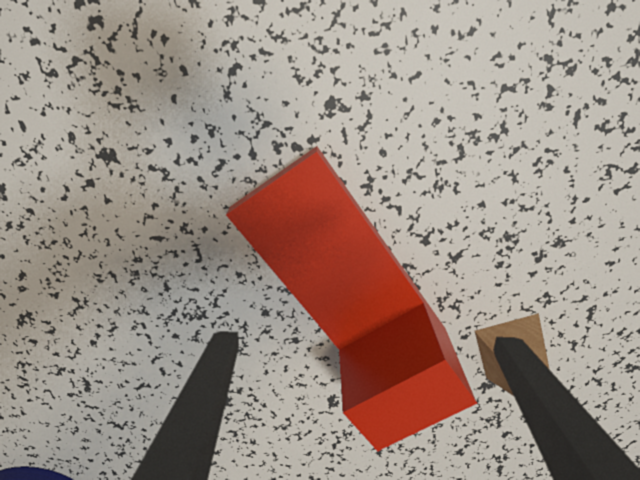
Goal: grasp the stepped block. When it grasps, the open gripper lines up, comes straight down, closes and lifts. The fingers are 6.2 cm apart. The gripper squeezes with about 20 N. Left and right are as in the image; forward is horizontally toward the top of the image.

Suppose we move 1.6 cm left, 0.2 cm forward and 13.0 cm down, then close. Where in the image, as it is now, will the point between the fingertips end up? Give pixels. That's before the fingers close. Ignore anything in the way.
(312, 177)

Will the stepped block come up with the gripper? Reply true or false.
false

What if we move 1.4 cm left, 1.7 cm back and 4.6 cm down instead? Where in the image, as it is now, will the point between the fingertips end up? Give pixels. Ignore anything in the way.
(314, 299)

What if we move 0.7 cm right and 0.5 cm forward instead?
(396, 324)

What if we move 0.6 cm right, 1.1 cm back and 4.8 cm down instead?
(370, 281)
